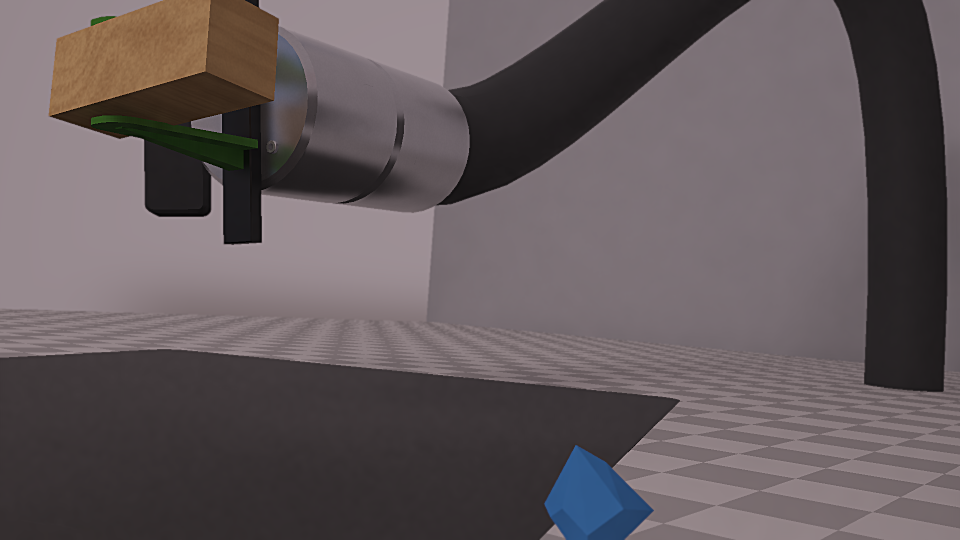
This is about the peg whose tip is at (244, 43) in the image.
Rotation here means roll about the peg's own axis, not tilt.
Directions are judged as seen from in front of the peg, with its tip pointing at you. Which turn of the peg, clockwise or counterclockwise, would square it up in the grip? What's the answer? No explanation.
counterclockwise

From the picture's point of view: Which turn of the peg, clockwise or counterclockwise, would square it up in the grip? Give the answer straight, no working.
counterclockwise

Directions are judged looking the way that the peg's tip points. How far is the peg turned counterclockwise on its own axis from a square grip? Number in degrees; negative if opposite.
8

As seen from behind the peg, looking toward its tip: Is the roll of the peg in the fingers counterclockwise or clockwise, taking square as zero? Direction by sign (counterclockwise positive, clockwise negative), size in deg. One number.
8
